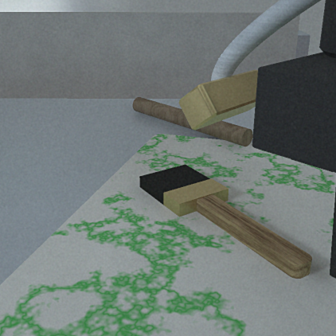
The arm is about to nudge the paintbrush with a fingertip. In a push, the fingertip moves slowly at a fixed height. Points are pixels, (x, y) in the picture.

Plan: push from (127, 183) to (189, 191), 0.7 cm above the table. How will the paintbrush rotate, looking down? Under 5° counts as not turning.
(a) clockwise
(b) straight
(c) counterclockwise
a
